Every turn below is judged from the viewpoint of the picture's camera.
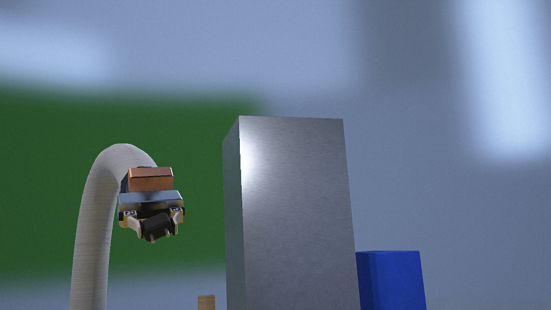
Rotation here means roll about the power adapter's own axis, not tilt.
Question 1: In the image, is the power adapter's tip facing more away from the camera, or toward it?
Toward

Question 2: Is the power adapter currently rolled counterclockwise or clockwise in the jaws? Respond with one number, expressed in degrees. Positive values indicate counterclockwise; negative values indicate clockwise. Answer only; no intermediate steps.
19.9
